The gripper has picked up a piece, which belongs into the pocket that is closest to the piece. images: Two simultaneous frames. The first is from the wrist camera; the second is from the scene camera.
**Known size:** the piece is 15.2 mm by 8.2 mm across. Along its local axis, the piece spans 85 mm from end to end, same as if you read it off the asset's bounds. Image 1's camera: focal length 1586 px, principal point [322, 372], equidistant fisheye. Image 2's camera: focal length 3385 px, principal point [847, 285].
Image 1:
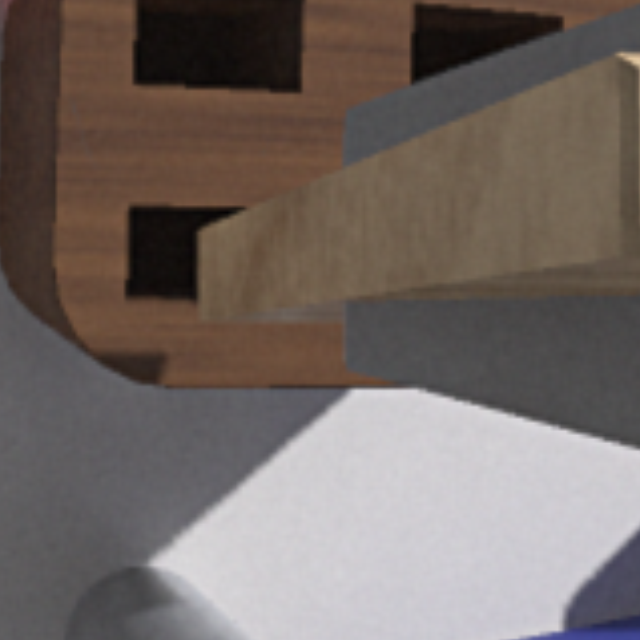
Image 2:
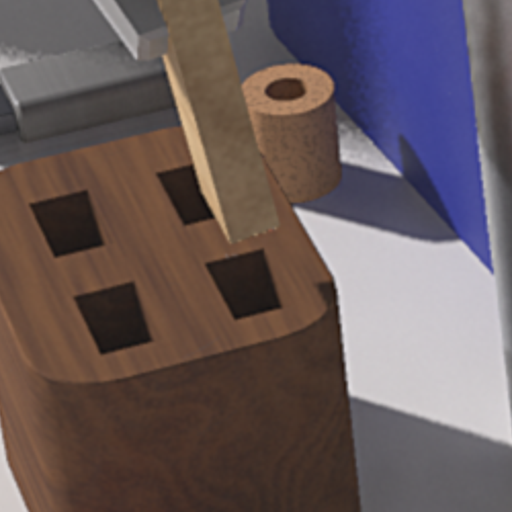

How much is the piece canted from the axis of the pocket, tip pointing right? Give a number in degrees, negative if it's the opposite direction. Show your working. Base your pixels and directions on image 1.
Tip at [278, 277]
50 mm back along its center line: [480, 231]
If it were straight, that would be at [503, 336]
The difference has a component of 21.1 px left
At about 14.77 px/mm, that's 21.1 / 14.77 = 1.4 mm
Its tail end leans asin(1.4 / 50) = 2° that way, so its tip points right
Answer: 2

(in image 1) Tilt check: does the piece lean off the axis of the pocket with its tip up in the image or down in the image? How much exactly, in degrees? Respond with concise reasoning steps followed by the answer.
Tip at [278, 277]
50 mm back along its center line: [480, 231]
If it were straight, that would be at [503, 336]
The difference has a component of 104.9 px up in the image
At about 16.22 px/mm, that's 104.9 / 16.22 = 6.5 mm
Its tail end leans asin(6.5 / 50) = 7° that way, so its tip points down in the image
Answer: down, 7°

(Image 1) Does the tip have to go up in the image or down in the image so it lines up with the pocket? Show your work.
Tip at [278, 277], pocket at [211, 257]
Gap along the axis ≈ 11.5 mm
Pushed straight in, it lands at [246, 269]
Its miss has a component of 12.2 px down in the image
Scale that way ≈ 10.21 px/mm
Offset = 12.2 / 10.21 = 1.2 mm
Answer: up
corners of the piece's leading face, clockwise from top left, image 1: [204, 238], [351, 241], [351, 316], [204, 314]
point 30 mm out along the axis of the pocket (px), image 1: [301, 280]
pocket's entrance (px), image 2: [249, 283]
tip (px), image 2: [241, 211]
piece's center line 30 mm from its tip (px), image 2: [199, 60]
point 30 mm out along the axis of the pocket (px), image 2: [229, 126]
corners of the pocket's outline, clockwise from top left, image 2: [203, 263], [263, 248], [295, 304], [234, 320]
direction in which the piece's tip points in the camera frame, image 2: [0.10, 0.75, 0.65]
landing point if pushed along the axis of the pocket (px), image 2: [249, 270]
